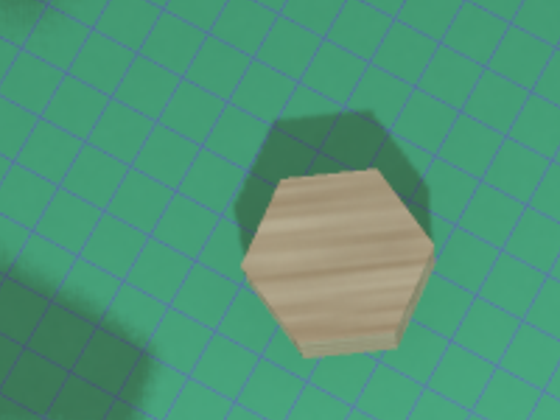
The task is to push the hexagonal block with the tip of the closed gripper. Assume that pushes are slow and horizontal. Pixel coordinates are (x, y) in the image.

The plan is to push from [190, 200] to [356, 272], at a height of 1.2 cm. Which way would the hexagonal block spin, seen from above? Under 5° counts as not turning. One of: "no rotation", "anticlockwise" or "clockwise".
no rotation

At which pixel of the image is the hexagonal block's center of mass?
[340, 265]

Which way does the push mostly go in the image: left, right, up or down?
right
